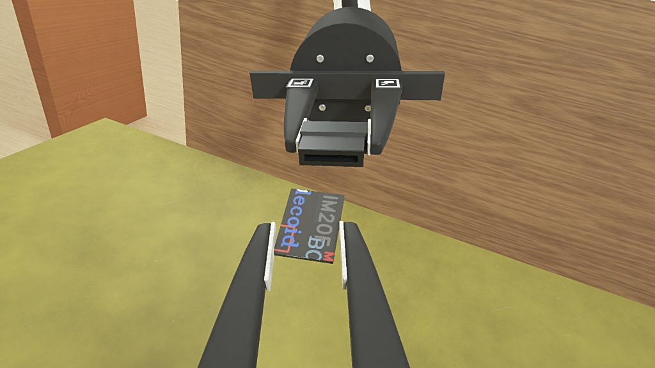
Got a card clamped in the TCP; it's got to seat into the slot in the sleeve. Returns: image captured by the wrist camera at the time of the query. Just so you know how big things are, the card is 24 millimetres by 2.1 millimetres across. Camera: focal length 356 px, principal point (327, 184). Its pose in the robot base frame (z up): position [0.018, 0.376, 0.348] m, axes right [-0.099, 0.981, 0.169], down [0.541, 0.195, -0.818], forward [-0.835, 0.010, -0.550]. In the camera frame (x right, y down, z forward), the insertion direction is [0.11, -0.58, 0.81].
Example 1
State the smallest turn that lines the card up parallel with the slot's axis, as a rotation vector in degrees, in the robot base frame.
[0, -18, 1]
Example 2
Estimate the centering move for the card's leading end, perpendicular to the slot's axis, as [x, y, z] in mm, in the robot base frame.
[0.3, 2.7, 6.8]
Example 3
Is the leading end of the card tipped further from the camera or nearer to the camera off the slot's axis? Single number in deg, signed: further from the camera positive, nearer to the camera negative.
-18
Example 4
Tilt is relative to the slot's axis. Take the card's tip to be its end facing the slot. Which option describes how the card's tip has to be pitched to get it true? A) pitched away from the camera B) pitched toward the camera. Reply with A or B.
A
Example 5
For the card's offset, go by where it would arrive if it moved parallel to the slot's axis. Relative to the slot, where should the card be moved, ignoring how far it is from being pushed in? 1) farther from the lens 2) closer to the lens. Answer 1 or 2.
2
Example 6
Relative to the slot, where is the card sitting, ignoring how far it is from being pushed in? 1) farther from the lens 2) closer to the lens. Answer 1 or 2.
1
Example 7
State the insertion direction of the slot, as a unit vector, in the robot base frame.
[-1.00, 0.00, 0.04]
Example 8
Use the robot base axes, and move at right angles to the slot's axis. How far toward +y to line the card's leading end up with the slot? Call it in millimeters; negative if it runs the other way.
2.7
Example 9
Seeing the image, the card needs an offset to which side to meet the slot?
The right
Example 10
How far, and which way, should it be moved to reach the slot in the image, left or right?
2.7 mm right
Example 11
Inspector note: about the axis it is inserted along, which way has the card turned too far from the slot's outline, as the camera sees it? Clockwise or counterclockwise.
clockwise
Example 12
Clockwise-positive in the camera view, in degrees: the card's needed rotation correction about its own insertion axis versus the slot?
-3°
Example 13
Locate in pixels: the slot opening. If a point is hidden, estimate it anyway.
(330, 158)
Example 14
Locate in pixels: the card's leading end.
(317, 192)
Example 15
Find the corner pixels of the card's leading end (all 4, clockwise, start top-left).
(291, 188), (344, 194), (344, 197), (291, 190)
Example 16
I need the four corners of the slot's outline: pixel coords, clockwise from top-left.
(303, 154), (357, 155), (357, 162), (304, 161)
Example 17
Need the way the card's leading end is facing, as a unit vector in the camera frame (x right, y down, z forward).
[0.17, -0.79, 0.59]
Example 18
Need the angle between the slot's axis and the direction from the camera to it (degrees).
32
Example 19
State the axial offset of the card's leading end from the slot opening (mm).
19.5
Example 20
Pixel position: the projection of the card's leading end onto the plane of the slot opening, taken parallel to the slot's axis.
(322, 169)
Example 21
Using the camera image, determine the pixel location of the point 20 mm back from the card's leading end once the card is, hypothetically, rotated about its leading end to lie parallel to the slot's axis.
(311, 222)
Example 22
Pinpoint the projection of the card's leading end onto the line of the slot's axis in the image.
(326, 181)
